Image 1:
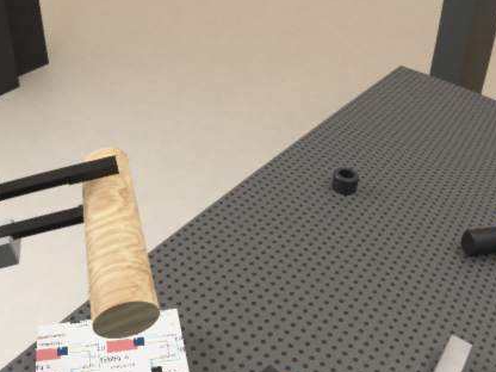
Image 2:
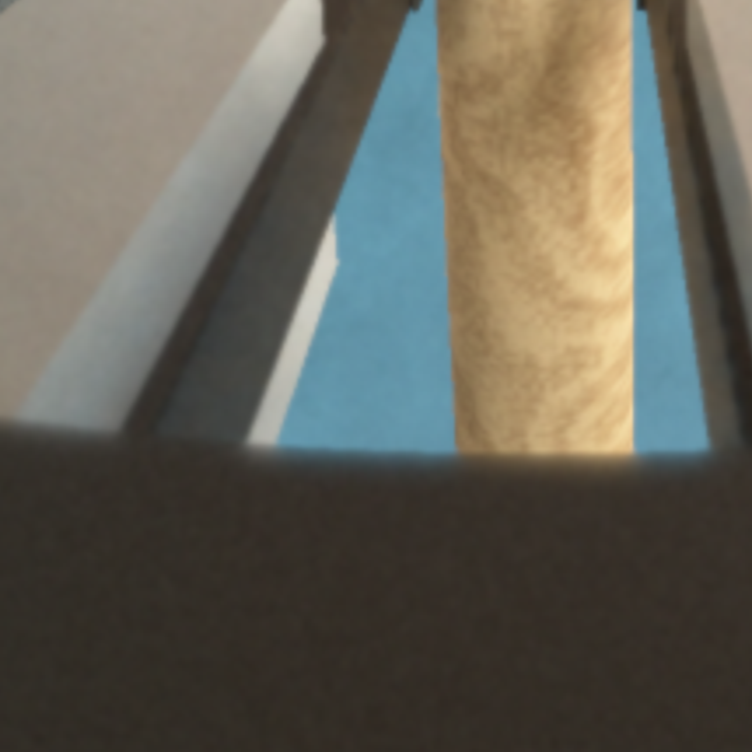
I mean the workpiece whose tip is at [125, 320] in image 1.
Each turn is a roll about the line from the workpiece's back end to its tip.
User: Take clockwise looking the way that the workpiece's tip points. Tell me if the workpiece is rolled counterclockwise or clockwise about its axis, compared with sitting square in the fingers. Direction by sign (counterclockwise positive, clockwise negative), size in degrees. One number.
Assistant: -10
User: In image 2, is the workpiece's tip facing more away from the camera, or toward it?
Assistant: away
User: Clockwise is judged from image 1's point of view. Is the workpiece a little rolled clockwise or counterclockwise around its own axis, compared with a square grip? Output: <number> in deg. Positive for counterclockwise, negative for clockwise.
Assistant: 10
